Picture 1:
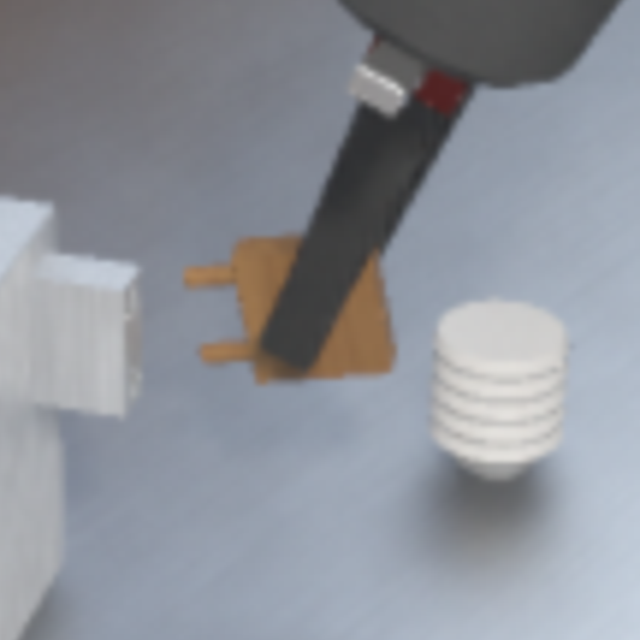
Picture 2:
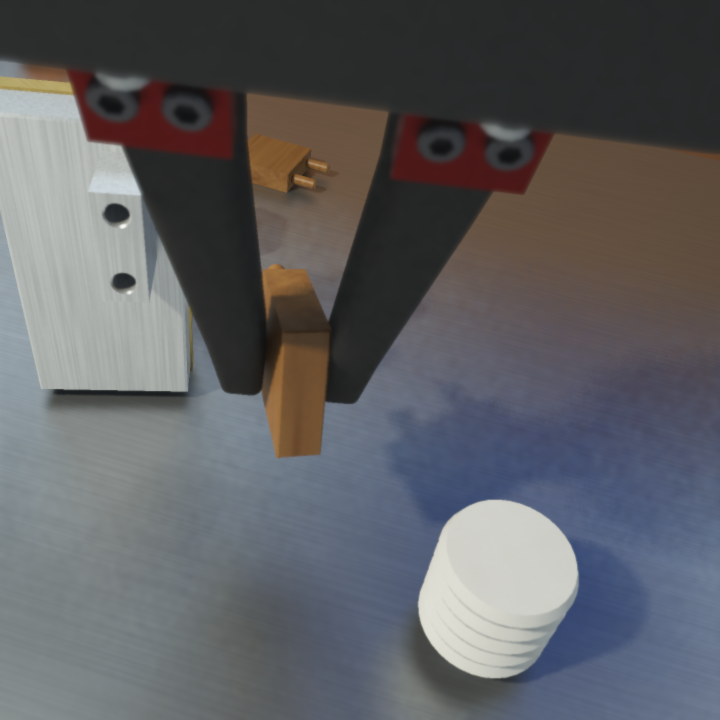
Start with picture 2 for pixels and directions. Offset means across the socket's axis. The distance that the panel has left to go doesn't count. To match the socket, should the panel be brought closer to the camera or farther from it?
Closer

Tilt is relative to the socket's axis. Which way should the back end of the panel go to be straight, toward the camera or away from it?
Away from the camera, by 12°.

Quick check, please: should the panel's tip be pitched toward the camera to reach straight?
Yes

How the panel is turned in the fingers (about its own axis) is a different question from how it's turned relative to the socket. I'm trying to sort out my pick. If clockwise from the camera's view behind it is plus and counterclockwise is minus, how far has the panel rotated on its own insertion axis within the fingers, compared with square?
-2°

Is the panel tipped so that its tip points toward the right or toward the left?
Its tip points toward the left.

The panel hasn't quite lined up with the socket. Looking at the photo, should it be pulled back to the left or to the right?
It should be pulled back to the left.

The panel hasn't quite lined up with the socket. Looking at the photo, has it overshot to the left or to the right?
It has overshot to the right.

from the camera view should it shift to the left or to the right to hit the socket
to the left
